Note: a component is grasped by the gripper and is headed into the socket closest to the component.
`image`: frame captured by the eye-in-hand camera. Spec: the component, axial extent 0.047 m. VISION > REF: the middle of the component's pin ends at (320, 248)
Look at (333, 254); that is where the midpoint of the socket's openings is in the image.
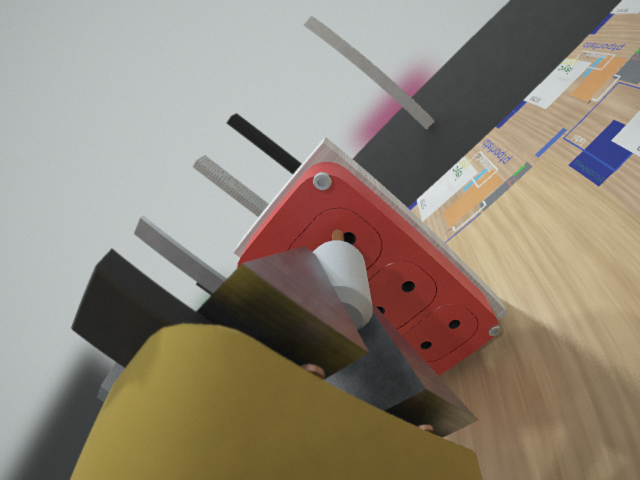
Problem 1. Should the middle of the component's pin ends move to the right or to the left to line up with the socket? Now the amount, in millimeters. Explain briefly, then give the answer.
Tip at (320, 248), socket at (333, 254)
Gap along the axis ≈ 3.5 mm
Pushed straight in, it lands at (321, 244)
Its miss has a component of 12.7 px to the left
Scale that way ≈ 2.41 px/mm
Offset = 12.7 / 2.41 = 5.3 mm
=> 5.3 mm right
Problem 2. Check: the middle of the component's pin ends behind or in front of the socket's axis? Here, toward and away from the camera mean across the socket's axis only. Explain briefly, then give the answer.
Tip at (320, 248), socket at (333, 254)
Gap along the axis ≈ 3.5 mm
Pushed straight in, it lands at (321, 244)
Its miss has a component of 8.0 px toward the viewer
Scale that way ≈ 2.11 px/mm
Offset = 8.0 / 2.11 = 3.8 mm
=> in front
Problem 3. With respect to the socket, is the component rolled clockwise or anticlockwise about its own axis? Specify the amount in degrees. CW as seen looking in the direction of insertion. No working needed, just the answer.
4 deg clockwise
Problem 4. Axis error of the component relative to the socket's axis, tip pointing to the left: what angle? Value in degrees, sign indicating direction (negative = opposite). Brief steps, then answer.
Tip at (320, 248)
10 mm back along its center line: (320, 262)
If it were straight, that would be at (319, 261)
The difference has a component of 1.6 px to the right
At about 2.66 px/mm, that's 1.6 / 2.66 = 0.6 mm
Its tail end leans asin(0.6 / 10) = 3° that way, so its tip points to the left
=> +3
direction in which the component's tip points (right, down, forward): [0.02, -0.50, 0.87]
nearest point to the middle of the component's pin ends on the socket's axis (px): (332, 258)
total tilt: 4 deg
